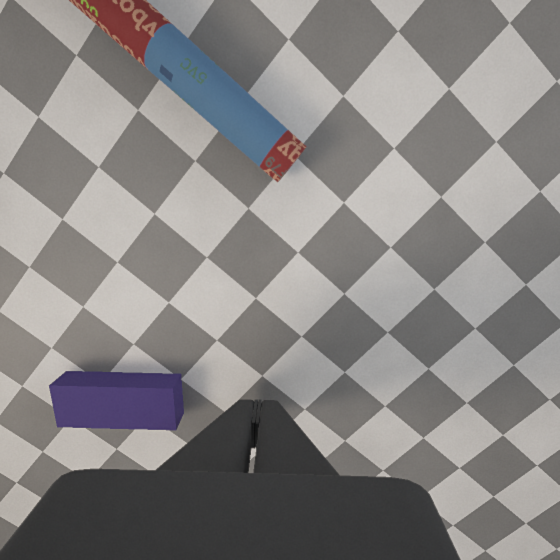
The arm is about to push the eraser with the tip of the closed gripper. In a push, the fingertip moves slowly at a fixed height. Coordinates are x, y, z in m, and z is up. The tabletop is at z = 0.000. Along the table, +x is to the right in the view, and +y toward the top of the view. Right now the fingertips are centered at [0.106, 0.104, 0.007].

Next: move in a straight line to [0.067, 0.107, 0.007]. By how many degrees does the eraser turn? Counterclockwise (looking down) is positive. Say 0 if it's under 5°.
0

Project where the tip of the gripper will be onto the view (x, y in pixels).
[171, 405]

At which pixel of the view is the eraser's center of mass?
[120, 400]

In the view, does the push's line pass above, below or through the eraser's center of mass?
Through it

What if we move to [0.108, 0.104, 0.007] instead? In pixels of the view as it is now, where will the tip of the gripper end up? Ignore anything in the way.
[264, 411]

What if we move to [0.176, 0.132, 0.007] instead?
[422, 358]

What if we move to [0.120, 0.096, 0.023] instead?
[289, 453]

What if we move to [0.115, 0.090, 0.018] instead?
[279, 458]
